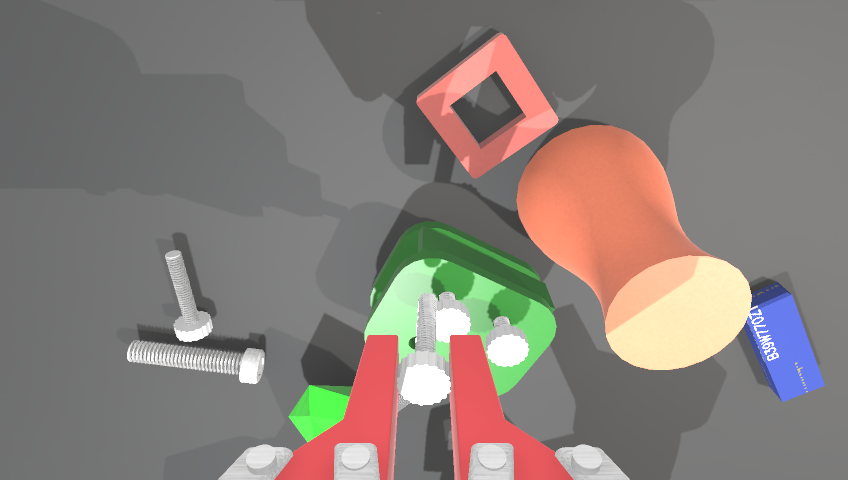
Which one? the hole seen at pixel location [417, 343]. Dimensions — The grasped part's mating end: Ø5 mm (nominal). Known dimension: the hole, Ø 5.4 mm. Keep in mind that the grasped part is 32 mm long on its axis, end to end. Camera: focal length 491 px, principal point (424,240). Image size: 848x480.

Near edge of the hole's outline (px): (417,336)
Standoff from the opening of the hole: 10 mm
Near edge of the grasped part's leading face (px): (427,292)
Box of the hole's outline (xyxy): [408, 336, 425, 349]

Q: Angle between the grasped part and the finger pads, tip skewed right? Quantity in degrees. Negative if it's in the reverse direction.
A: 2

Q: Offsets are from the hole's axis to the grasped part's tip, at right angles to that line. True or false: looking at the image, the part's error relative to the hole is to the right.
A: True

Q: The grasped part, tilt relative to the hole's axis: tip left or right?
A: Right

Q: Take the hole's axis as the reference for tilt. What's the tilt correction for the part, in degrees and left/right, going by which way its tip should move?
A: 2° left

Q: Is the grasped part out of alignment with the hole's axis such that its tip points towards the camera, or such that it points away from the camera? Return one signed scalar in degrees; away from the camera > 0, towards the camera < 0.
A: 0

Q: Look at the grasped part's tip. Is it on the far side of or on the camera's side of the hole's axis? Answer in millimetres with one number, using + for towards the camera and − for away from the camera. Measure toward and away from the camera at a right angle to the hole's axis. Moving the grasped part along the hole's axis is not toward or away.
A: 24

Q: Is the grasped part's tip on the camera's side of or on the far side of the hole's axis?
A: Camera's side
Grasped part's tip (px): (427,299)
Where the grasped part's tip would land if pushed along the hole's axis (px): (427,278)
